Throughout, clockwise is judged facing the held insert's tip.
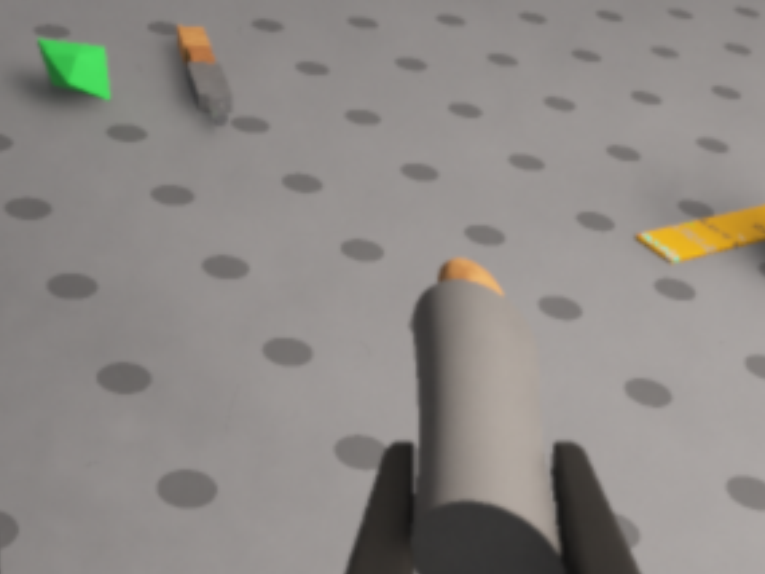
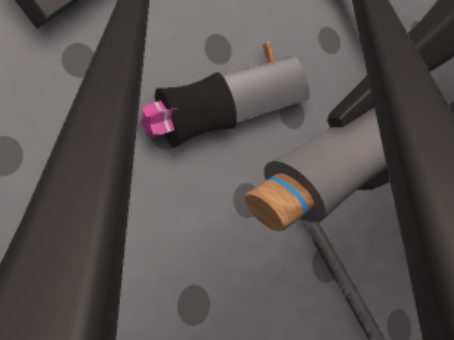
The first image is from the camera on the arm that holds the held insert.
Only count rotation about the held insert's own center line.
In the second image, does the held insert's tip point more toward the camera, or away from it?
toward
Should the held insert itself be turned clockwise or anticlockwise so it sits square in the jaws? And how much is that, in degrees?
anticlockwise, 31.2°
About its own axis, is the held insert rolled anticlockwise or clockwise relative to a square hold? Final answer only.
clockwise
